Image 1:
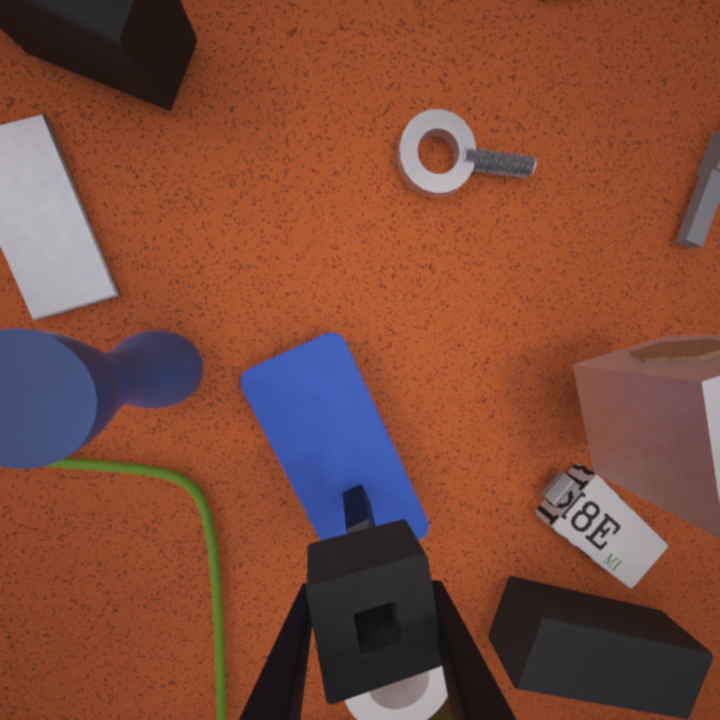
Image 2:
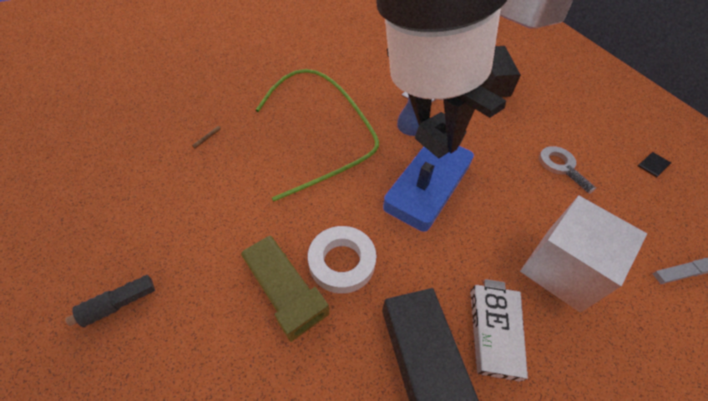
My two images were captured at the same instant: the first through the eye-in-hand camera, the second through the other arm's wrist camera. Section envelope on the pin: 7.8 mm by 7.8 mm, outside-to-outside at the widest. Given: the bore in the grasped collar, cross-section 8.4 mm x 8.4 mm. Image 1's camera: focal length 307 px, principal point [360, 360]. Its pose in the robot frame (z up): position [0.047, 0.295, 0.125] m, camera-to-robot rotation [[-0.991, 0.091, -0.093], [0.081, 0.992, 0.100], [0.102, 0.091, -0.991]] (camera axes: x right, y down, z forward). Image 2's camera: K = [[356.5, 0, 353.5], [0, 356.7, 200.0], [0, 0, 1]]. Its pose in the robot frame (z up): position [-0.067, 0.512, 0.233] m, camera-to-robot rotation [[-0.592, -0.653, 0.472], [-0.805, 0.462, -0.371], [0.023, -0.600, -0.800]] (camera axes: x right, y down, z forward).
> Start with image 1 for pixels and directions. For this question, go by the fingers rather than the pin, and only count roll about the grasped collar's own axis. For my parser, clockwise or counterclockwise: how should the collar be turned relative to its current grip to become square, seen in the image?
clockwise
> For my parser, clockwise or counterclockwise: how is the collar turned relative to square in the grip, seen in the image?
counterclockwise
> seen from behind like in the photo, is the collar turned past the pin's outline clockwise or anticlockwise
clockwise
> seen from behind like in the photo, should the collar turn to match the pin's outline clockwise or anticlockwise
anticlockwise
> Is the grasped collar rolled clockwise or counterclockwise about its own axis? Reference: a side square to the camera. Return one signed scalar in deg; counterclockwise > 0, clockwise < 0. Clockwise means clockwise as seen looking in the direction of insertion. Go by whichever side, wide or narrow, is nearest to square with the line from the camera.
-4
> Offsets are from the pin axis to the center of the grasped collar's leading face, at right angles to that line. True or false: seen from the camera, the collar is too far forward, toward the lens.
True
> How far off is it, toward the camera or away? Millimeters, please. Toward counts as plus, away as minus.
+4.7 mm
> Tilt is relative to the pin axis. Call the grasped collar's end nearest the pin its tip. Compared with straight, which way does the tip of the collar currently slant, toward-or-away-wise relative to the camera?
Away from the camera
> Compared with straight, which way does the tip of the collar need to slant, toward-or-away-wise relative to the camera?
Toward the camera
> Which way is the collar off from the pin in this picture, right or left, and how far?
Left, 1.0 mm
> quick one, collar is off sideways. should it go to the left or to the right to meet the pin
to the right
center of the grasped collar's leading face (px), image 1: [365, 578]
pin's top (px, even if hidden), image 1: [363, 538]
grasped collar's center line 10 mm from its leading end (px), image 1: [374, 615]
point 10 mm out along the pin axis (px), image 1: [367, 563]
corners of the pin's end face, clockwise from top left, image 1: [353, 535], [367, 528], [373, 541], [359, 548]
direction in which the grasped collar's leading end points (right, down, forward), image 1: [-0.17, -0.03, 0.99]
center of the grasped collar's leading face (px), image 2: [437, 141]
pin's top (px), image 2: [428, 165]
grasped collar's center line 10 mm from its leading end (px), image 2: [441, 131]
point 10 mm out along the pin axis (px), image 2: [430, 155]
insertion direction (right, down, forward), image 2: [-0.02, 0.60, 0.80]
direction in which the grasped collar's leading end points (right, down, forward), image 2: [-0.11, 0.58, 0.81]
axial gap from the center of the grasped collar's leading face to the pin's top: 20.3 mm
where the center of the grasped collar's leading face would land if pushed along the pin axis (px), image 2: [431, 161]
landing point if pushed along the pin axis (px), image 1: [357, 524]
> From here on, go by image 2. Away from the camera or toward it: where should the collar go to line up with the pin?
Toward it
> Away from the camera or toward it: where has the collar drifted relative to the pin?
Away from it
